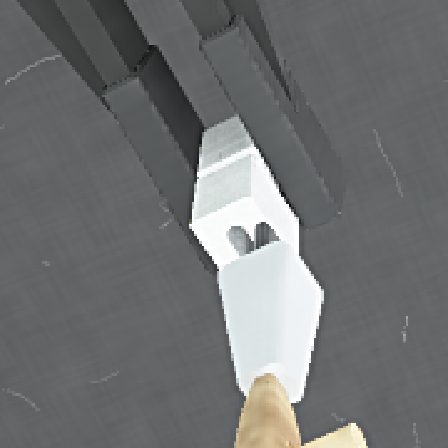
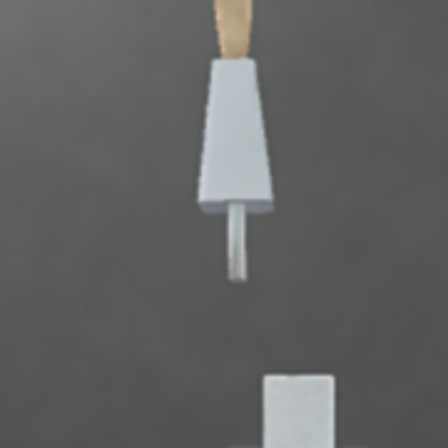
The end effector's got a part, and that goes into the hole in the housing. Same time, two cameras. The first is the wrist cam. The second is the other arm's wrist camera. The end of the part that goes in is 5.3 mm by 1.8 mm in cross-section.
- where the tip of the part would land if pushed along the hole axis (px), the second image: [238, 378]
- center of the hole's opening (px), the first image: [244, 246]
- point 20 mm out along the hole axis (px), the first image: [236, 347]
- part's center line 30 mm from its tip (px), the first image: [270, 414]
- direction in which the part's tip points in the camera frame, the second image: [0.02, 1.00, -0.04]

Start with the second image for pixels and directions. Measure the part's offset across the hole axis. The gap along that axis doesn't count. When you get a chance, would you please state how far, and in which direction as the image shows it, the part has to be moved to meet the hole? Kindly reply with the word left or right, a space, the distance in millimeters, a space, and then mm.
right 7.5 mm
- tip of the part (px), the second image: [238, 280]

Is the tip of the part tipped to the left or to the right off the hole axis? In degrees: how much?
right, 1°

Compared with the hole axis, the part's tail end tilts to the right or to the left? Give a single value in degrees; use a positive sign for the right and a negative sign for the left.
-1
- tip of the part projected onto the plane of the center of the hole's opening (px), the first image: [273, 183]
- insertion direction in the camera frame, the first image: [0.00, -0.51, 0.86]
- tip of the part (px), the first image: [270, 239]
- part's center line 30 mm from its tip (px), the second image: [233, 34]
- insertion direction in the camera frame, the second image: [0.00, 1.00, -0.02]

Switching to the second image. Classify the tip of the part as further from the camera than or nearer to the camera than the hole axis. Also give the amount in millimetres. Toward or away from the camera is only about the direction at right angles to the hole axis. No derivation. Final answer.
nearer, 5.8 mm

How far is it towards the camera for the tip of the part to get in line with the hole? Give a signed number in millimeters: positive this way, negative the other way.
-5.8
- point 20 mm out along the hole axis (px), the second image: [298, 219]
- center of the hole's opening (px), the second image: [298, 377]

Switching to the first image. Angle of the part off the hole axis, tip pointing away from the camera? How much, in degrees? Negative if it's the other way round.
0

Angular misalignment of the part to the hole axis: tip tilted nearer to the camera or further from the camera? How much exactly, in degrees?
0°
